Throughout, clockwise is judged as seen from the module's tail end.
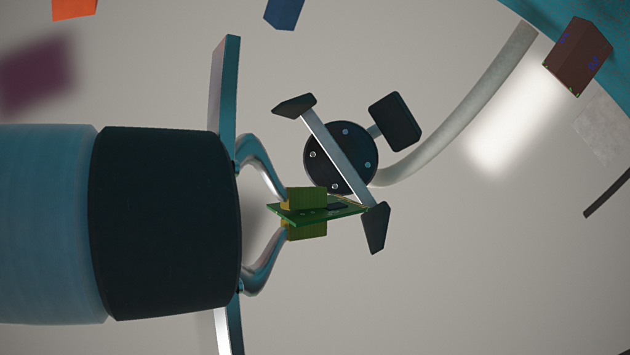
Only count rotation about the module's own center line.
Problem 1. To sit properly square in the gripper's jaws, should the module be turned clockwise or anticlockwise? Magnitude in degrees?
13 degrees anticlockwise
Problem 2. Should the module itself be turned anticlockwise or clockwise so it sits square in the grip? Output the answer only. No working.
Anticlockwise
